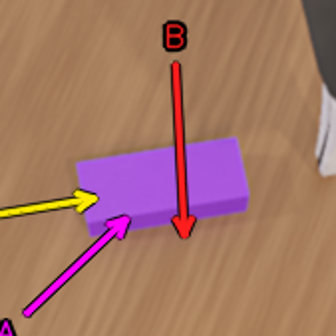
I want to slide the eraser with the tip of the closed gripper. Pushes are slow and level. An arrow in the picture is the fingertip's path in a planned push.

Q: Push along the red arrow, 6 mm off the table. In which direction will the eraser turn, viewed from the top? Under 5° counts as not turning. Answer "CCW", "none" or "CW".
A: CW
